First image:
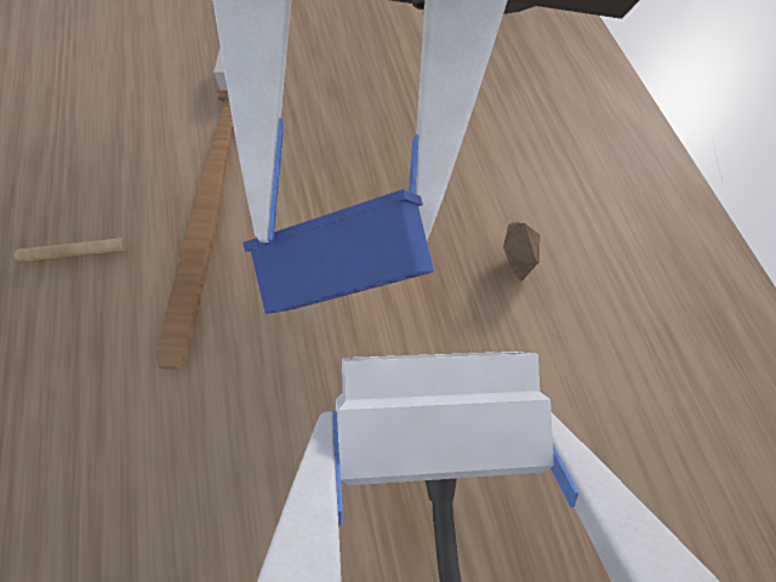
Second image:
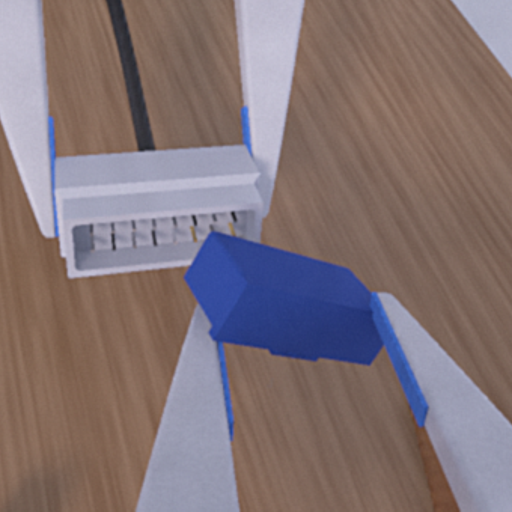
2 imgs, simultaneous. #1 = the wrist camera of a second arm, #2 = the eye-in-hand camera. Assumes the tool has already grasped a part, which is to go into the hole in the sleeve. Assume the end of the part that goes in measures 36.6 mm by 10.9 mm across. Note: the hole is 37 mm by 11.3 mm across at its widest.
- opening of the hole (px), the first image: (436, 355)
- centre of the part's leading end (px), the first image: (348, 293)
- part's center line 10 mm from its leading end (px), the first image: (337, 248)
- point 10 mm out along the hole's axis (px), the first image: (434, 309)
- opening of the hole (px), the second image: (166, 240)
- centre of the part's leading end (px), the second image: (272, 273)
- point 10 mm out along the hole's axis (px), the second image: (173, 270)
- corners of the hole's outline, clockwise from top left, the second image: (71, 225), (255, 209), (252, 253), (75, 271)
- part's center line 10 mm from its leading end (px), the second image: (297, 305)
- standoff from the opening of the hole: 13.8 mm
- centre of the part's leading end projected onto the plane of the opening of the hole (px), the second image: (254, 231)
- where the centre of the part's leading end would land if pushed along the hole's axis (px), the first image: (349, 359)
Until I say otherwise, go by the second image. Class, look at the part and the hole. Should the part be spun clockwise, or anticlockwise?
anticlockwise
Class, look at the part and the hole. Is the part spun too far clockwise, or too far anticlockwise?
clockwise
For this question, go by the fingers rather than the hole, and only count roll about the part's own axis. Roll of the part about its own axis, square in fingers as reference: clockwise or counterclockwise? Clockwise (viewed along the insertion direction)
clockwise
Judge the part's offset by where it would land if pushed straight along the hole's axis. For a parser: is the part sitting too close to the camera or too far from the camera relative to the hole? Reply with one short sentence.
It is too far from the camera.
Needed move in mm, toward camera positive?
5.1 mm
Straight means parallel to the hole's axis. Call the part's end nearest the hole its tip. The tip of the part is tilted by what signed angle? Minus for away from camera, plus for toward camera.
+3°
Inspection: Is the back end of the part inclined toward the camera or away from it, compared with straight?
The back end is inclined 3° away from the camera.
